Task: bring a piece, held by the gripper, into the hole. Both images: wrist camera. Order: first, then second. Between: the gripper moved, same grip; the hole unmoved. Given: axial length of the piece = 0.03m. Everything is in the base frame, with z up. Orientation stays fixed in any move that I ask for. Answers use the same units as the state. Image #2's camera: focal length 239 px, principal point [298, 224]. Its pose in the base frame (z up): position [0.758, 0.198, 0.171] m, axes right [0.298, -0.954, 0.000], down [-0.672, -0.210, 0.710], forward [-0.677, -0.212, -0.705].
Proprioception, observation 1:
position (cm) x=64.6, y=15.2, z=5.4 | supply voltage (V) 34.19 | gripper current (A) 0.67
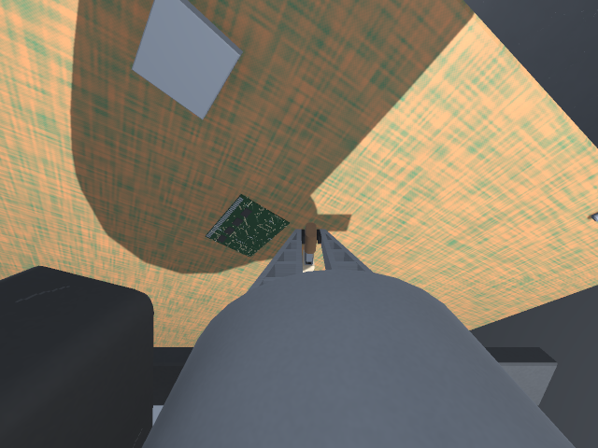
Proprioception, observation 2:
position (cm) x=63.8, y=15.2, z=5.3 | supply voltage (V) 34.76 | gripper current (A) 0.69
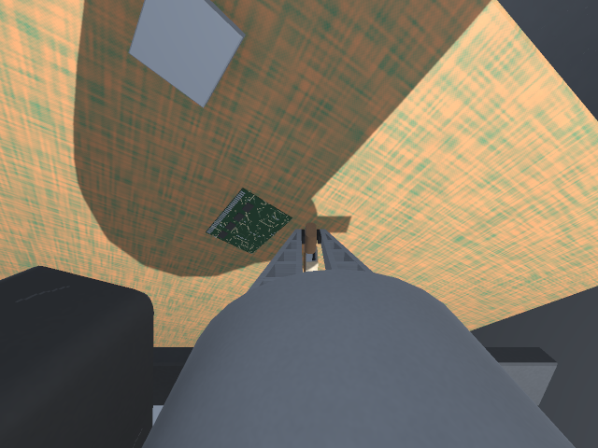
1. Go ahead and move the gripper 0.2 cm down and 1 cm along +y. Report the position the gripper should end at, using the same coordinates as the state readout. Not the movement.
x=63.8, y=16.2, z=5.1
